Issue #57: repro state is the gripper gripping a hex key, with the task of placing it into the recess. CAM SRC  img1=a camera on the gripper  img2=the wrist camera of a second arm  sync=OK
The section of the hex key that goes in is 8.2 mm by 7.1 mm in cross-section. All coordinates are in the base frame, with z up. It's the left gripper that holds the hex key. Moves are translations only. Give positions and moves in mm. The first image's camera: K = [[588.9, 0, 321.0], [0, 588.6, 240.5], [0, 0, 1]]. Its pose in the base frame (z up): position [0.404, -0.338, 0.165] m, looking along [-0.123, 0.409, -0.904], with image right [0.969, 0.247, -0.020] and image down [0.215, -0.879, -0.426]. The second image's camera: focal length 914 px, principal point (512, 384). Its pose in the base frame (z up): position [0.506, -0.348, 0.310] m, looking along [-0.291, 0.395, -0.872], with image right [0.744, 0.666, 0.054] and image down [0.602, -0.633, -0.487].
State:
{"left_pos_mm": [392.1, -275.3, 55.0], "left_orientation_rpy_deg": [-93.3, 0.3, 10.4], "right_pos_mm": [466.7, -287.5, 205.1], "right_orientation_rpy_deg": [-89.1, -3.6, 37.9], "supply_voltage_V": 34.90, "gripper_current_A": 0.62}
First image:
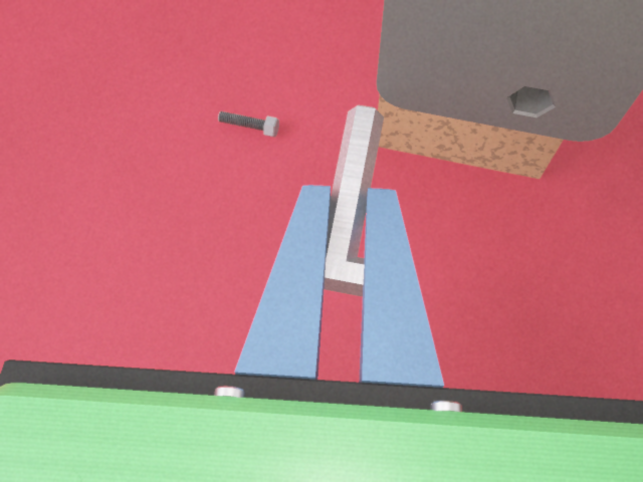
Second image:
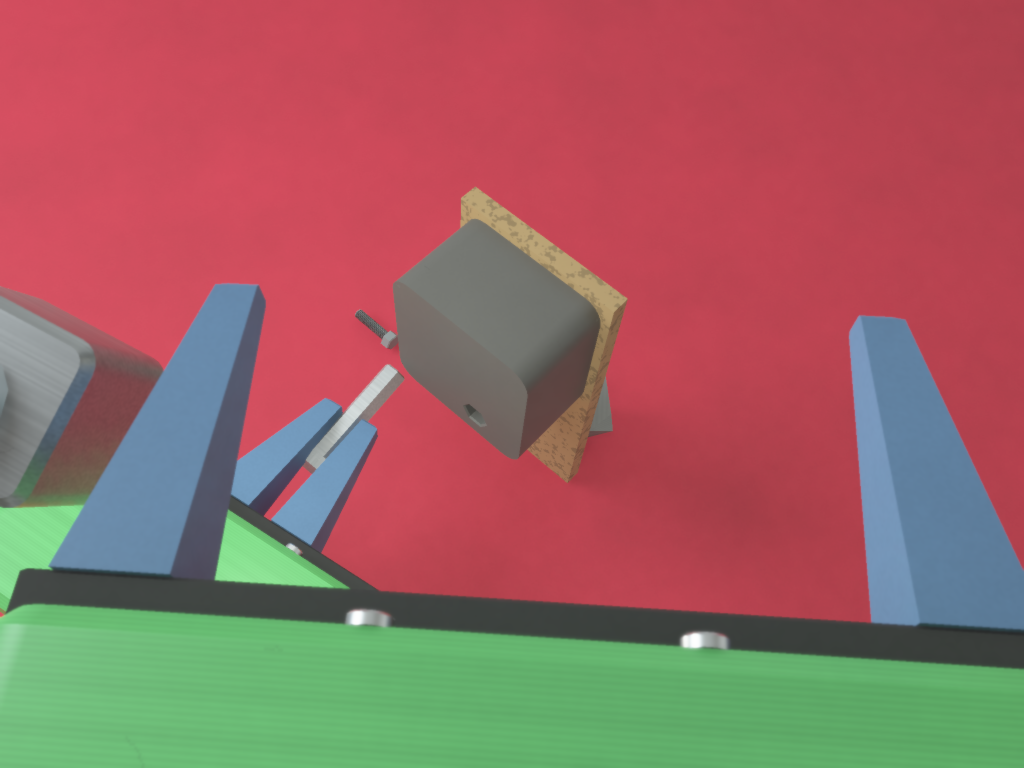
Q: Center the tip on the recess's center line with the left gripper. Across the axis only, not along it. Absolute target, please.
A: [425.1, -275.3, 67.0]
